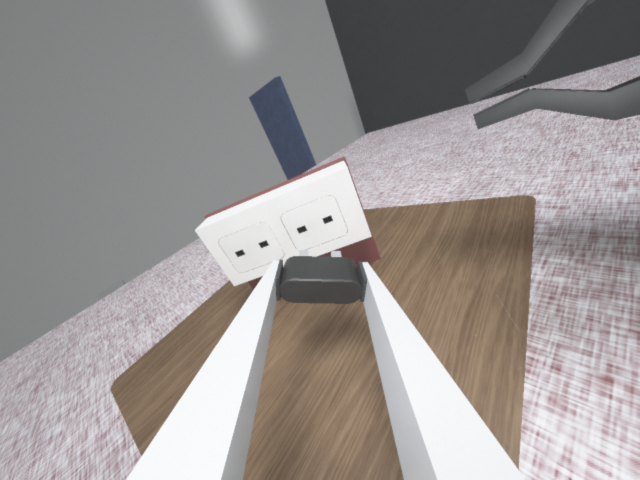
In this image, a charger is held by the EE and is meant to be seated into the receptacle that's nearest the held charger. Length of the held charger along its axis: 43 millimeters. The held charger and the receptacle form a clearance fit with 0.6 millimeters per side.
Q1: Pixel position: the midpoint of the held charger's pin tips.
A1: (319, 252)

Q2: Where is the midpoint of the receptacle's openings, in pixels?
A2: (314, 224)

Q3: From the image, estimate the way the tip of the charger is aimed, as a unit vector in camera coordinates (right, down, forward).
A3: [-0.02, -0.46, 0.89]

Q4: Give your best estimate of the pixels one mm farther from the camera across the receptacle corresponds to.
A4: 1.2

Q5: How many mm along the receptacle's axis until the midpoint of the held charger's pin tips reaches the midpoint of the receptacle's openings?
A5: 29.8 mm

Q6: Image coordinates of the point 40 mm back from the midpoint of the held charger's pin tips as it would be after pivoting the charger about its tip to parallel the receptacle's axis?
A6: (320, 288)

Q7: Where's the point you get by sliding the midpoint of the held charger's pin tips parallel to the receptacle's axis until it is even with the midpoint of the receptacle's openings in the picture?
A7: (319, 234)

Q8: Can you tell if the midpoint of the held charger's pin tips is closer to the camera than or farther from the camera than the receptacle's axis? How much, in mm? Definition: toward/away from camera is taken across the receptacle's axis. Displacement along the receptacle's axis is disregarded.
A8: Farther, 8.2 mm

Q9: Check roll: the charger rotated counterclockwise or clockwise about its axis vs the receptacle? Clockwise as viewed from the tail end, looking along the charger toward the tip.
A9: Clockwise

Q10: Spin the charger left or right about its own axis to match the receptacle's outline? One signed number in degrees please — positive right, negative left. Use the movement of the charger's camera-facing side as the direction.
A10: -24.5
